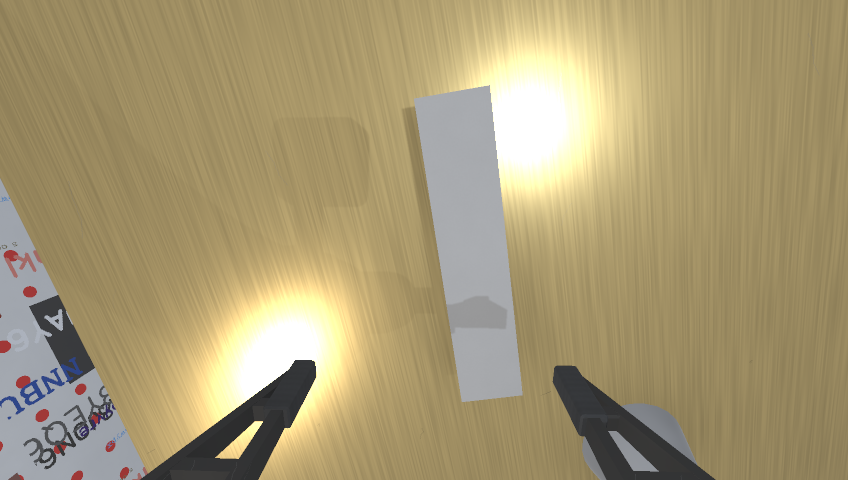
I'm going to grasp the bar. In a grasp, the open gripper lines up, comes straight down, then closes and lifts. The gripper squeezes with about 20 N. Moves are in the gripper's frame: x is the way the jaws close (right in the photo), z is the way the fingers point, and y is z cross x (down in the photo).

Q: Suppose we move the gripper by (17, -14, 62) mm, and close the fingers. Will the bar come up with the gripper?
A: No
